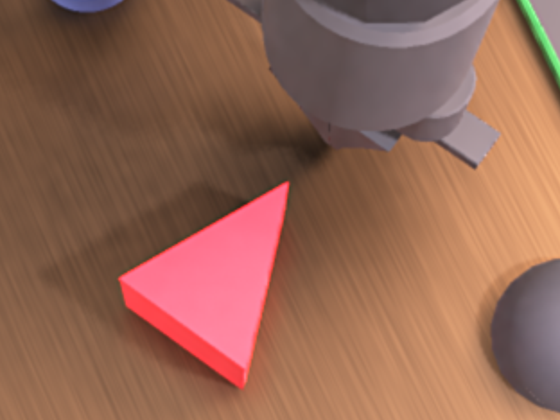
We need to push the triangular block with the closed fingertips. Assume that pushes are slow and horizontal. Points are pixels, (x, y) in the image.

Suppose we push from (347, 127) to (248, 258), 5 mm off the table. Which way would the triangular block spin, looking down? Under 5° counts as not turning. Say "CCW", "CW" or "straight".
straight
